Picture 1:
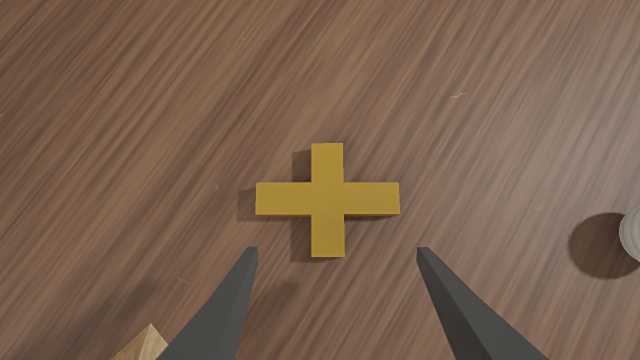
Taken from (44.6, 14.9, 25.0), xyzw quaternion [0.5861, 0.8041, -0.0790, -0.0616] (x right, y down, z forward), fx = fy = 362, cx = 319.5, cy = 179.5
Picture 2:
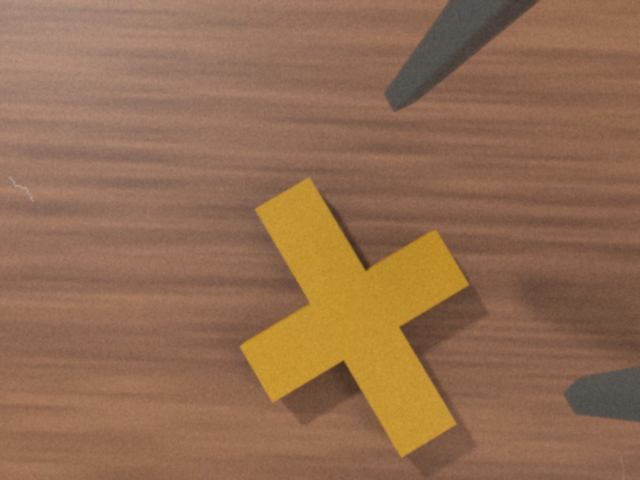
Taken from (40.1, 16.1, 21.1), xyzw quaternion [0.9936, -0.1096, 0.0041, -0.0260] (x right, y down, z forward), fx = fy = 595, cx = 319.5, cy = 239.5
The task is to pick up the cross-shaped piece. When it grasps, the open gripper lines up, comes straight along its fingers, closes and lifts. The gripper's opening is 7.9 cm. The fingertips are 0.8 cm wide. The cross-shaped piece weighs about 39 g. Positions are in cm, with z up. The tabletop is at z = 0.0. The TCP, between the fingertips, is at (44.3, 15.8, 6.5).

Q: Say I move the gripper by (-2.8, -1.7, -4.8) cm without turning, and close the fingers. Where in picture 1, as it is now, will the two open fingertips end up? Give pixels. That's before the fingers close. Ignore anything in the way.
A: (260, 202) and (382, 202)

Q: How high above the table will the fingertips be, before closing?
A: 1.7 cm

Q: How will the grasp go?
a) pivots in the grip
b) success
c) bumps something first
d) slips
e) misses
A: e

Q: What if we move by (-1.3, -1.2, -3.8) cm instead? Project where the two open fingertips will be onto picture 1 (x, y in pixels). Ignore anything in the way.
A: (256, 226) and (386, 226)

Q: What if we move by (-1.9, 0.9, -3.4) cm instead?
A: (292, 227) and (424, 227)

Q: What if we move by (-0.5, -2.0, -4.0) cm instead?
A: (240, 234) and (369, 234)

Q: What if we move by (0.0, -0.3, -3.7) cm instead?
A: (263, 251) and (395, 251)
